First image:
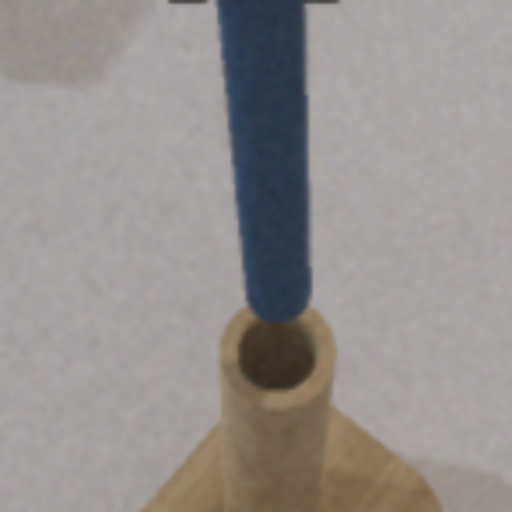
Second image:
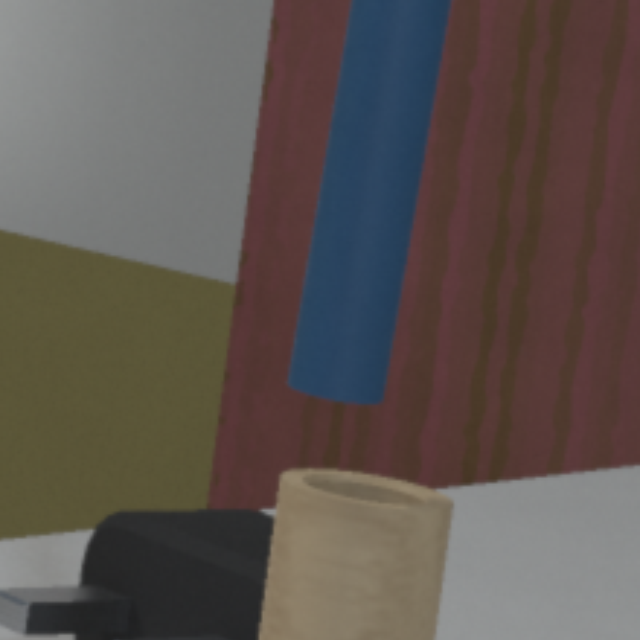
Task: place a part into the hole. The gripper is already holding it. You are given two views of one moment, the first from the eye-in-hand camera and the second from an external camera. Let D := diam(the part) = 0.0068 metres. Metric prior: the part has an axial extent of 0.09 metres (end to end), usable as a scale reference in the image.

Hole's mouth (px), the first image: x=277, y=351
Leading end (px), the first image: x=278, y=291
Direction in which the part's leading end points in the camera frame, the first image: [0.00, 0.62, 0.79]
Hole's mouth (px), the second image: x=366, y=489
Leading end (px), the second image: x=335, y=391
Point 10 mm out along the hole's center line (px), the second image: x=385, y=351
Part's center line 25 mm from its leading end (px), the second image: x=393, y=46
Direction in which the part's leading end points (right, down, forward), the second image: [-0.14, 0.98, 0.10]
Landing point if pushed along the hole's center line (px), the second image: x=322, y=485
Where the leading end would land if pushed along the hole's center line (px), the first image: x=277, y=321

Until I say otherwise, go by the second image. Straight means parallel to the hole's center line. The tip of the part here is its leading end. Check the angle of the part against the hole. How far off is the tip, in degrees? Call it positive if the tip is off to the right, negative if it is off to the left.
-2°

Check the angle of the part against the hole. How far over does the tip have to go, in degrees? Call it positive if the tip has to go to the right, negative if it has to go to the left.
+2°

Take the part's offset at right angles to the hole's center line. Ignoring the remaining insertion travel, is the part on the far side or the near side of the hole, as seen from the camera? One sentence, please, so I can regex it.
It is on the near side.

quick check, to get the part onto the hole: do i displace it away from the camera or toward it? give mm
away from the camera, 1.4 mm

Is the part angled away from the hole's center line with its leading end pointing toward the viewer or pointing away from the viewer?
Away
